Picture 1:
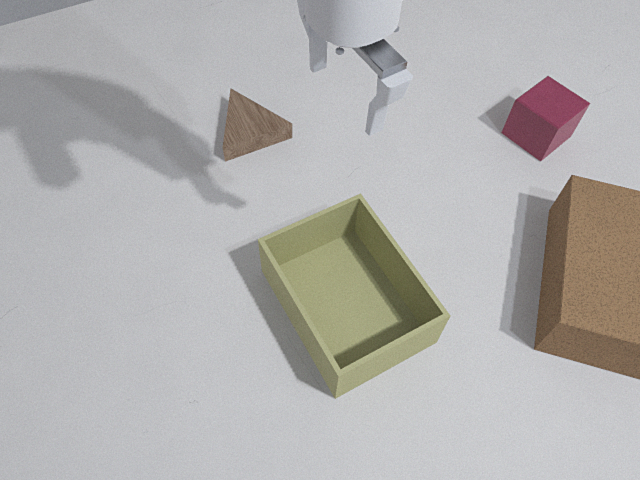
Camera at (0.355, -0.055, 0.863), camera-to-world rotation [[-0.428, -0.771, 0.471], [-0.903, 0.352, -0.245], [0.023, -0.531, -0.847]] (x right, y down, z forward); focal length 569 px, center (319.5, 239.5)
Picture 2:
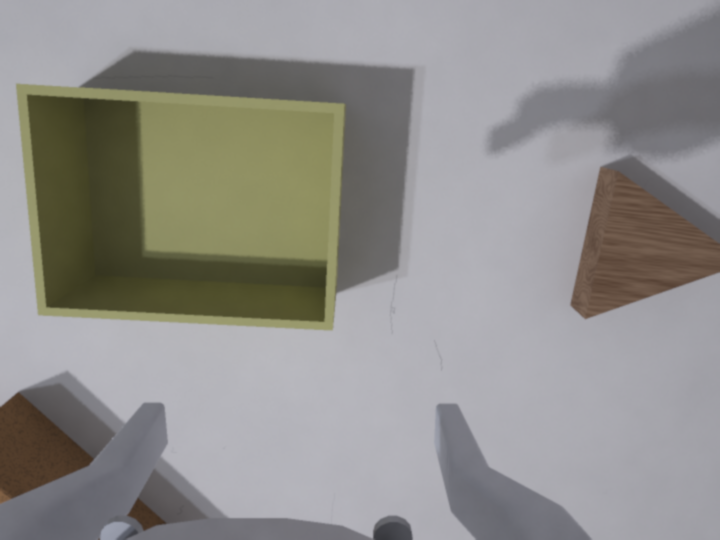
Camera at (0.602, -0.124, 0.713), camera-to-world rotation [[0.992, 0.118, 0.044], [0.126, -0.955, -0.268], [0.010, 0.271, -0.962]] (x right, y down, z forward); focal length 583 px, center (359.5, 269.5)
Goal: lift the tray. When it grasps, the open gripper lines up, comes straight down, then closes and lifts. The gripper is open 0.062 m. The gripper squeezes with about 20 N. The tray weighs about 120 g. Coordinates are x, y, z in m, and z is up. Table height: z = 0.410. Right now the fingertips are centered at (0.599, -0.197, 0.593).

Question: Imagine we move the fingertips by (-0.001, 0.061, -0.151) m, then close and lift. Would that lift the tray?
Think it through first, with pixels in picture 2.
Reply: Open fingertips: (271, 128) and (408, 129)
Their height above the table: 0.032 m
Way in: clear.
The fingers overlap it by 0.023 m from their tips.
Width at the pads: 0.003 m
Once gripped, the pads press on it head-on.
Weight: about 120 g
Center of mass: (203, 201), 0.075 m horizontally from the middle of where it's gripped
The pads can hold that.
Answer: Yes.

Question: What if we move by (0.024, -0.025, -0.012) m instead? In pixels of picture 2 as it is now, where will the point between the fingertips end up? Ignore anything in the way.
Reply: (385, 495)

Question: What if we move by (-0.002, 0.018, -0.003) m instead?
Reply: (303, 349)

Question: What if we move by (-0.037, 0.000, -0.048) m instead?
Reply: (195, 329)
